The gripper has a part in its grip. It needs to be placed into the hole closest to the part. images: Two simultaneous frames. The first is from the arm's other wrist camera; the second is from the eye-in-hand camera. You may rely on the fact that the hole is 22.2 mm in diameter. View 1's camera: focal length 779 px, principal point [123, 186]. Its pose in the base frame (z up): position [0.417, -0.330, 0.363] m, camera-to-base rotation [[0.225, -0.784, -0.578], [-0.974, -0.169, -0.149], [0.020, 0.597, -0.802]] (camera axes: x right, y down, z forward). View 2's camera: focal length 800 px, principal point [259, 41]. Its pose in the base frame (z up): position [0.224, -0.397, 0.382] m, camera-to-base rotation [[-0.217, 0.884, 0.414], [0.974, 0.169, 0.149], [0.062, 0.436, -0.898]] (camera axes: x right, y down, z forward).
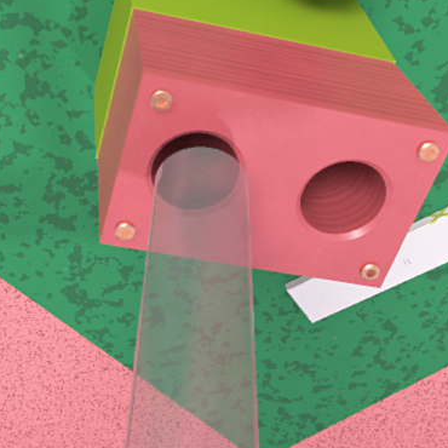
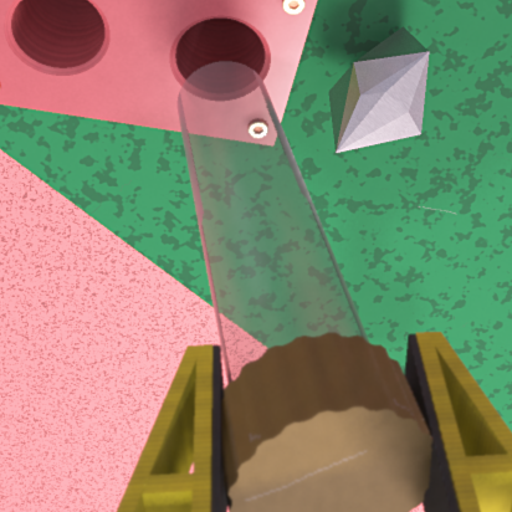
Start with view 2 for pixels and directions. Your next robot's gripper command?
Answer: Swing the part's rear end 8 degrees left and 7 degrees to the far side, pivoting on its tip. Move the part 4.4 mm to the near side. Then push it straight in.
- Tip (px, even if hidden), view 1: [201, 182]
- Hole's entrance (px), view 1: [195, 175]
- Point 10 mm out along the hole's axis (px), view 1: [201, 196]
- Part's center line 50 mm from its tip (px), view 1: [195, 348]
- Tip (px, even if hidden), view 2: [222, 100]
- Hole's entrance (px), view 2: [220, 59]
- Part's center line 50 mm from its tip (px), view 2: [260, 232]
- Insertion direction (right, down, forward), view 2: [-0.04, -0.52, 0.85]
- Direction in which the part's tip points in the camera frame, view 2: [-0.18, -0.41, 0.89]
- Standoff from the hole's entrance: 11.0 mm
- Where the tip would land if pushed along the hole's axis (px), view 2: [222, 74]
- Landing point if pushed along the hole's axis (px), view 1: [195, 159]
